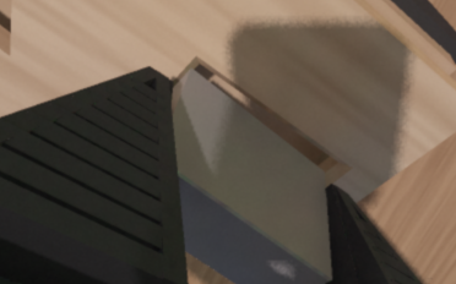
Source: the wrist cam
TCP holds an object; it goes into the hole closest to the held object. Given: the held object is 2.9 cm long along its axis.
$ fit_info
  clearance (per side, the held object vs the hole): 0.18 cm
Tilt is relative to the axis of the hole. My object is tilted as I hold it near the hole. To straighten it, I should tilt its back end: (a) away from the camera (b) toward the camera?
a

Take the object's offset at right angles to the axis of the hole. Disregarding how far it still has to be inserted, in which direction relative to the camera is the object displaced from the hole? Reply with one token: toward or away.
toward

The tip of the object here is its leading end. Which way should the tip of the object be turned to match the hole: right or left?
Left

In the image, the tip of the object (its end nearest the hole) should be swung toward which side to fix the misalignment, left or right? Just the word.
left

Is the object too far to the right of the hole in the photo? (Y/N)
N

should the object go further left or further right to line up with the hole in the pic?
further right
